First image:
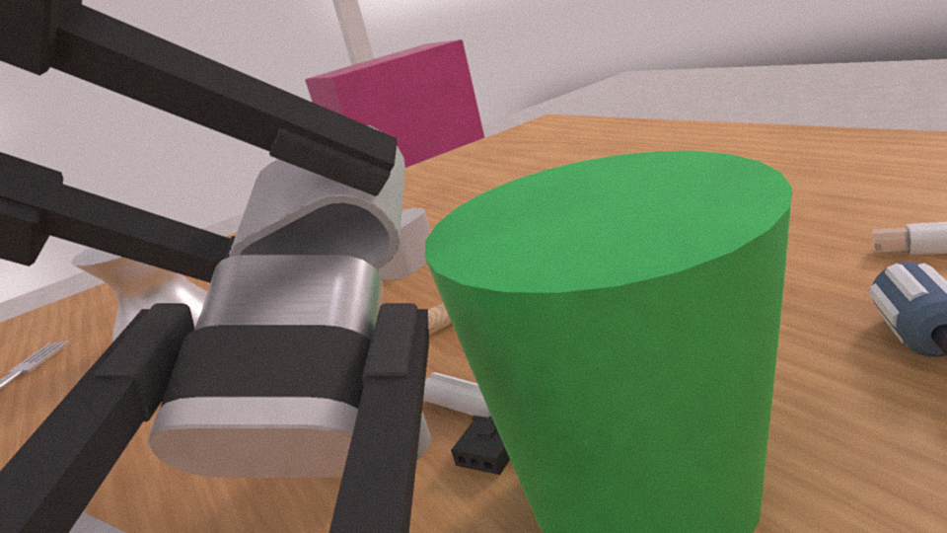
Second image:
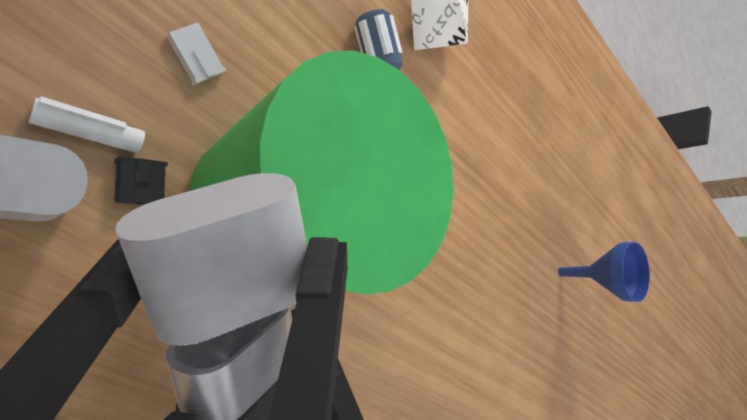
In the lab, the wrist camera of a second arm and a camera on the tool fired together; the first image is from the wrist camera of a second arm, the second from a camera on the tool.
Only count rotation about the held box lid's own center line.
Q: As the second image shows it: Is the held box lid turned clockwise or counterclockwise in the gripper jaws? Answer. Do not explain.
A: Counterclockwise

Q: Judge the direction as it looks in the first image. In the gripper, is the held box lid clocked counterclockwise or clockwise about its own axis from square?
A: Clockwise

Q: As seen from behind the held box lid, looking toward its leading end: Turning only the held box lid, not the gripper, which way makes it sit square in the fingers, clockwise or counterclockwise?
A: Clockwise

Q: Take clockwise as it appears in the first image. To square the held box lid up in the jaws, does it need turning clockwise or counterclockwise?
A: Counterclockwise
